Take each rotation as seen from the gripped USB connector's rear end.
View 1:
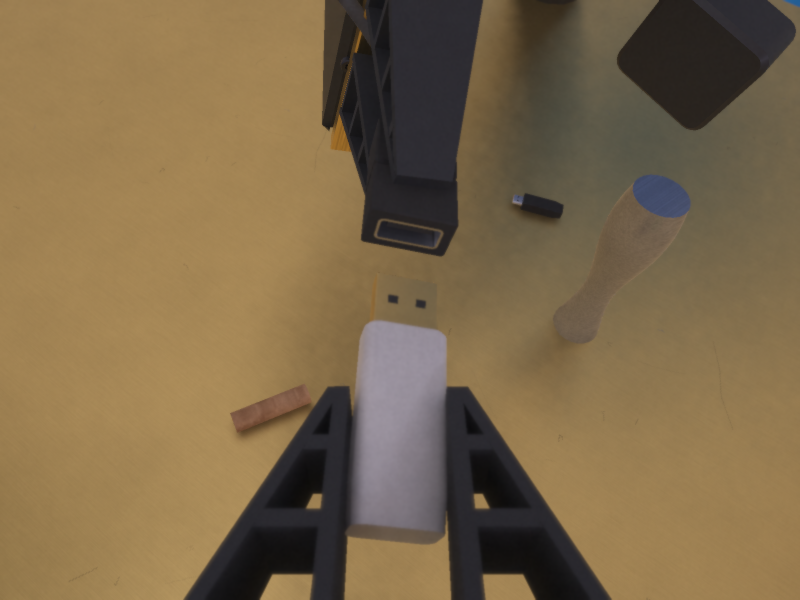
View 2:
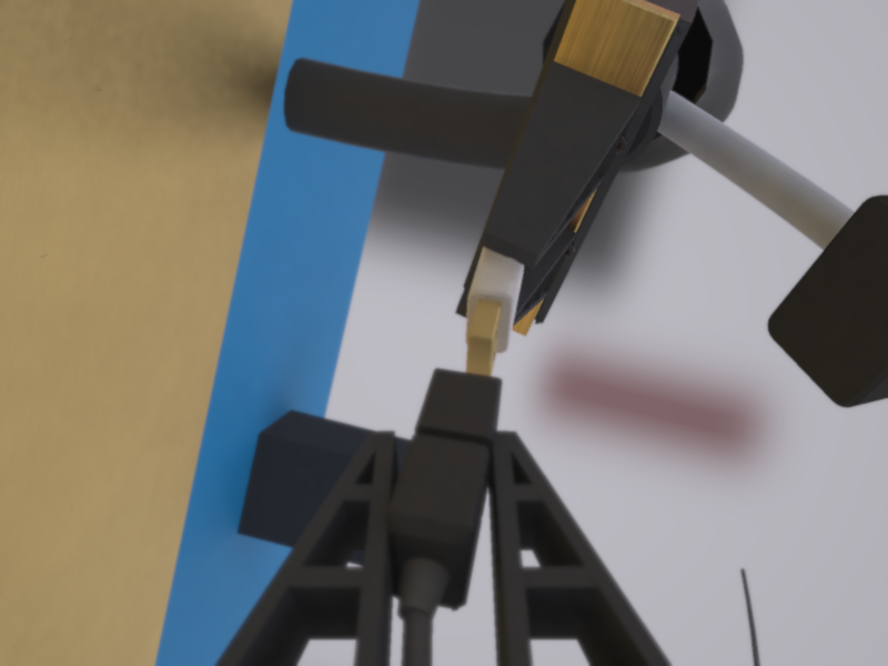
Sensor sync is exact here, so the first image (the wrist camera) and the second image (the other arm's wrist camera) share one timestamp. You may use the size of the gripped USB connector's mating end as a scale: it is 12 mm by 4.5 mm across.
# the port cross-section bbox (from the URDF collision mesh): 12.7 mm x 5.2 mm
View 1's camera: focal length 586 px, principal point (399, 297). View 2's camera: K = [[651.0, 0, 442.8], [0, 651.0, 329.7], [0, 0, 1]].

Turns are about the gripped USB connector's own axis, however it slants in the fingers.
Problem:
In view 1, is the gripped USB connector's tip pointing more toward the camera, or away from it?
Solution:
Away

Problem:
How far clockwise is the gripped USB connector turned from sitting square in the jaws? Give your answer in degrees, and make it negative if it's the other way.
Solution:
14

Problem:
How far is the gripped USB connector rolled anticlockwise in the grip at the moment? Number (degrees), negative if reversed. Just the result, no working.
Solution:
-14
